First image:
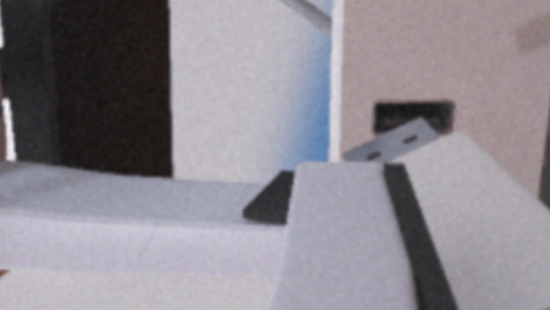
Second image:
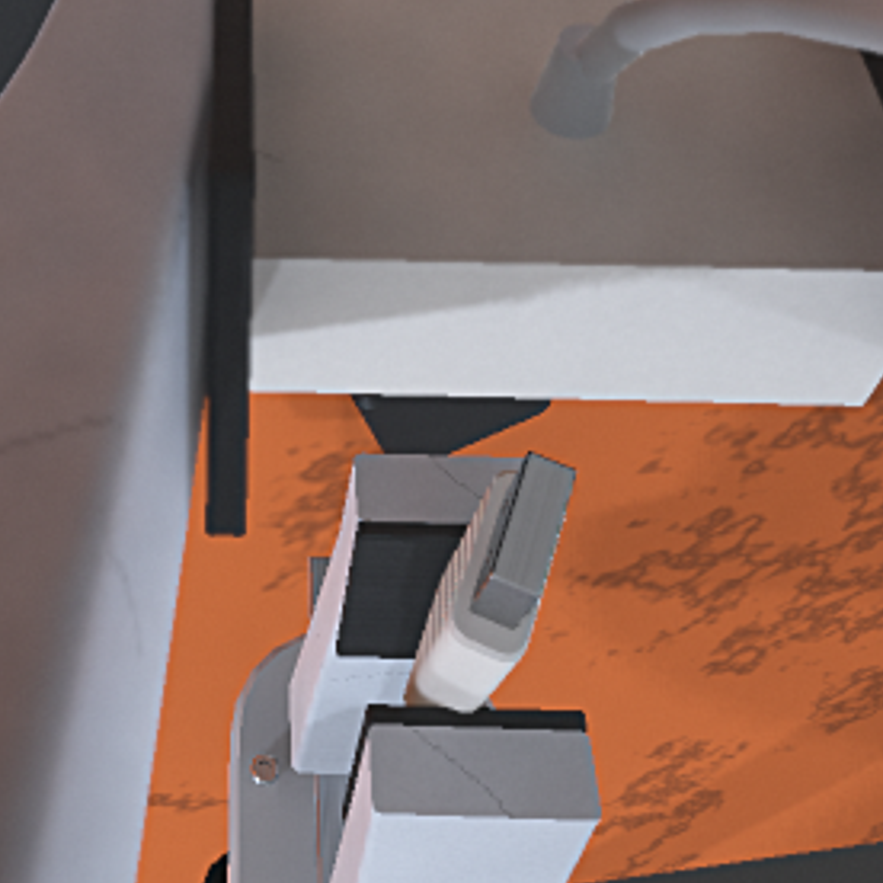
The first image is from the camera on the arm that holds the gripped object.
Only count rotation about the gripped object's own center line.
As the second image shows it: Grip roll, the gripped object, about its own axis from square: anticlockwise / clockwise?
clockwise

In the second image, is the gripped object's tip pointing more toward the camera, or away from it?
toward

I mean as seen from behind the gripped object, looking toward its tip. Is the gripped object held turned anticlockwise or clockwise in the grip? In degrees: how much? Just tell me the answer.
anticlockwise, 22°

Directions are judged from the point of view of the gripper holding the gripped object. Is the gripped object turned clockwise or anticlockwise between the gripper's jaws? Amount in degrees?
anticlockwise, 22°

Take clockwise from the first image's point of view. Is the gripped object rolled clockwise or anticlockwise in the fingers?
anticlockwise
